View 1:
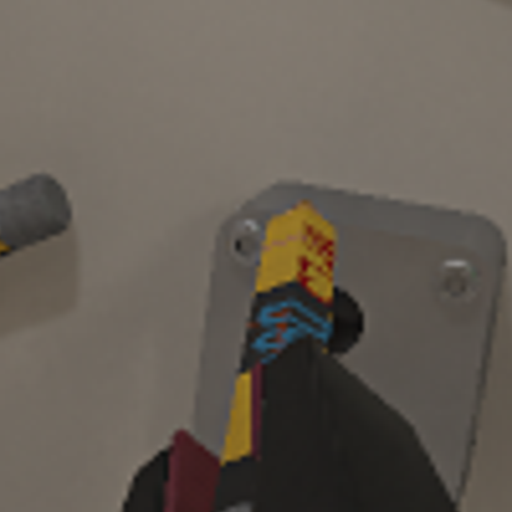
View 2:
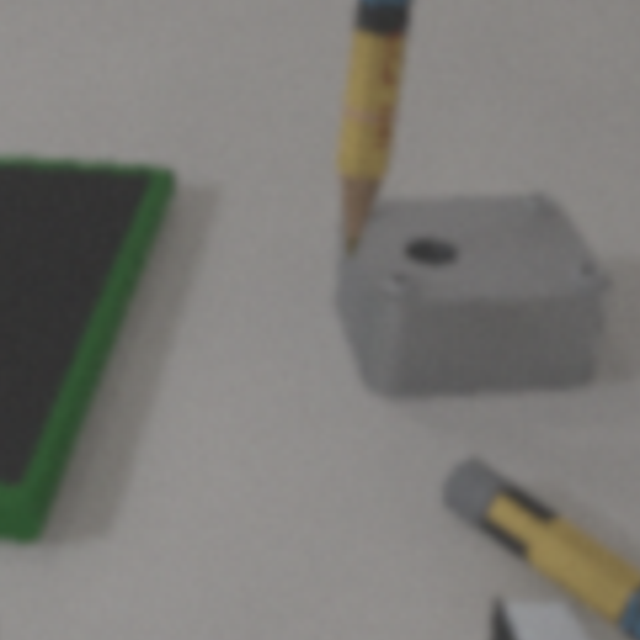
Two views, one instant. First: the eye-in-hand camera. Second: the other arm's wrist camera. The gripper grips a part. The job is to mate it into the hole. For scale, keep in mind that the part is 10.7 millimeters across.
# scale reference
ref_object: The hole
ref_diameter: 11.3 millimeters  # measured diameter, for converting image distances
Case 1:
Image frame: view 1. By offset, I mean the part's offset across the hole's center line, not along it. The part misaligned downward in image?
No
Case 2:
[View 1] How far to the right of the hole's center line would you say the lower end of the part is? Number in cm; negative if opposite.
-0.3
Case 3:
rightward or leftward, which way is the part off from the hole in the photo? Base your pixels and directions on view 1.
leftward
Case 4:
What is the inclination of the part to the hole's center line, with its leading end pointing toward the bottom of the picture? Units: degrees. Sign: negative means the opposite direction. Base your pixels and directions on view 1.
-7.2
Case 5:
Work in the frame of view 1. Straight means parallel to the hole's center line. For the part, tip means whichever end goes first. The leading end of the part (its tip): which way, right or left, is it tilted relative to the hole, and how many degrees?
Left, 9.7°
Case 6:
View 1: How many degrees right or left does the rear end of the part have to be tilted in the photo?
9.7° left.
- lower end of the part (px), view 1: (305, 201)
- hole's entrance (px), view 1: (326, 321)
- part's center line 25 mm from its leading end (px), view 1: (297, 260)
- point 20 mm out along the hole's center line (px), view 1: (298, 358)
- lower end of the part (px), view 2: (350, 256)
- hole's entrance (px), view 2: (431, 252)
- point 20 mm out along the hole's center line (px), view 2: (441, 165)
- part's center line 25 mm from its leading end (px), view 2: (367, 135)
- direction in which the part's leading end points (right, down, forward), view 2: [-0.10, 0.89, 0.45]
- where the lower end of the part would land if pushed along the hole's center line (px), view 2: (349, 268)
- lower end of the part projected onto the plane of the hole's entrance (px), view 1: (309, 198)
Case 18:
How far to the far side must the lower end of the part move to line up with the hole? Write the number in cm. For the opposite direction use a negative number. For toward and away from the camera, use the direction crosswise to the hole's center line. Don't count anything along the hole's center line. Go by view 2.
1.0
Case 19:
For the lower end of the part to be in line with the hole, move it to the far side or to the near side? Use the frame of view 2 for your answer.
far side
